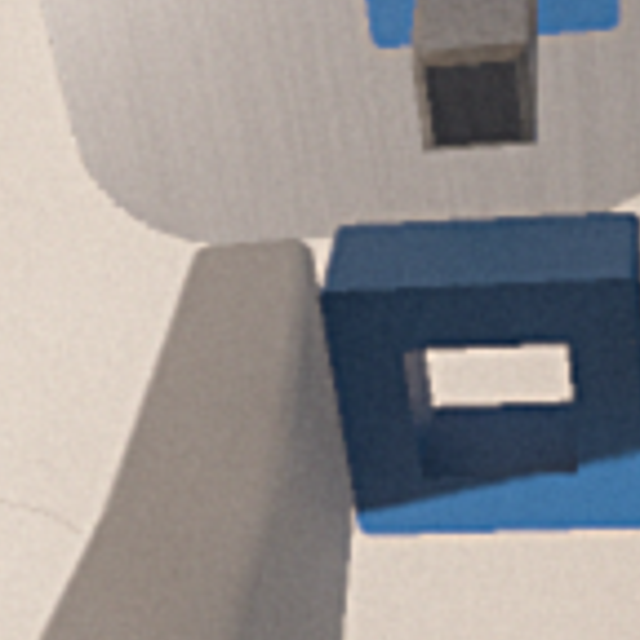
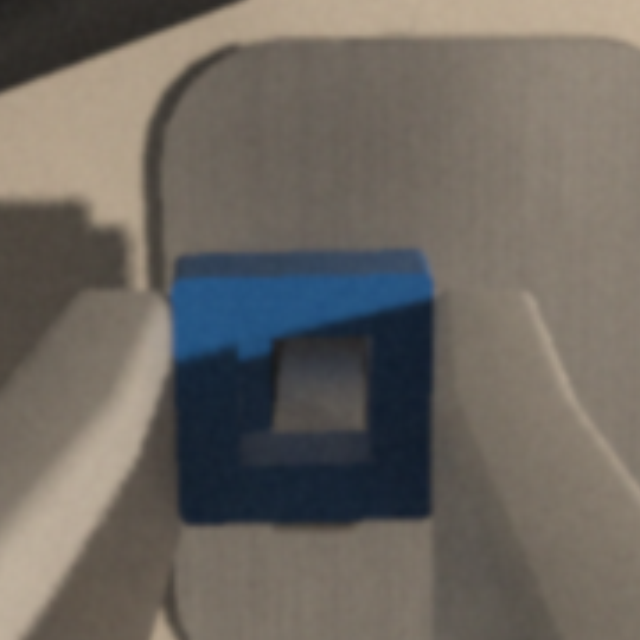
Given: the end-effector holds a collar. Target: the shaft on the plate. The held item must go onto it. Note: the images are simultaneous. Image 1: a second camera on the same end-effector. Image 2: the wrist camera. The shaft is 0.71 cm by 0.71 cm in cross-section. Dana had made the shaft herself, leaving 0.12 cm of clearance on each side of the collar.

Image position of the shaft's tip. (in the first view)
[473, 104]
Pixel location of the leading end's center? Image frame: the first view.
[501, 341]
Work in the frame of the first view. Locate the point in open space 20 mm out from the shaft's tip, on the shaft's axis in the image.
[463, 282]
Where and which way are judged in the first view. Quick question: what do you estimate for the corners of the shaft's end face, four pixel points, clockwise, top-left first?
[423, 67], [514, 60], [523, 140], [433, 147]
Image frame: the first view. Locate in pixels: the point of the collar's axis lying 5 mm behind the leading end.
[495, 390]
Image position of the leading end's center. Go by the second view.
[302, 371]
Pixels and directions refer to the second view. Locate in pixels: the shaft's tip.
[315, 492]
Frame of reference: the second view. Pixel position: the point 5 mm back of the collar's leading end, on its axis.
[304, 391]
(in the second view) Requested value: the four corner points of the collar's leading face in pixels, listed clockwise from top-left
[173, 252], [426, 247], [427, 485], [181, 491]
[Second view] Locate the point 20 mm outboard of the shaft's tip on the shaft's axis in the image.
[308, 592]
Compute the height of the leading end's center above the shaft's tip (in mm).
7.7
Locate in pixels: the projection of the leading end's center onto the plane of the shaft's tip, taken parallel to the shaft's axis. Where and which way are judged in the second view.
[306, 341]
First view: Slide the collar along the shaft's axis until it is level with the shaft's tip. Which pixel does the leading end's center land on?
[502, 274]
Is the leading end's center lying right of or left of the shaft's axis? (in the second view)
left
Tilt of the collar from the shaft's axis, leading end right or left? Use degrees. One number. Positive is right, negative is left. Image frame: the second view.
-3
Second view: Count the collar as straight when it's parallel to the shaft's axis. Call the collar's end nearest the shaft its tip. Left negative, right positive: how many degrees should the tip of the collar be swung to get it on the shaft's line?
3°
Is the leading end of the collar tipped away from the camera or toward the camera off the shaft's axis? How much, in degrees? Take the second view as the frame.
1° away
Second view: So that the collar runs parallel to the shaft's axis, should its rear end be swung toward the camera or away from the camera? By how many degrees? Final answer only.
1° away
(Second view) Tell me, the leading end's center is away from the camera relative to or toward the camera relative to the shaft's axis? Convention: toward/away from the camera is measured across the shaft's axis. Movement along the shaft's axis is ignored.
toward
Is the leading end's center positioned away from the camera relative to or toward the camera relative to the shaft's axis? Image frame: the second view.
toward
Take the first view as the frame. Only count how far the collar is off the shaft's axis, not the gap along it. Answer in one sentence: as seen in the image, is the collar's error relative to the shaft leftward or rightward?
Its error is rightward.
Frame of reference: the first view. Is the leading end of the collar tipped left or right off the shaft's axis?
right
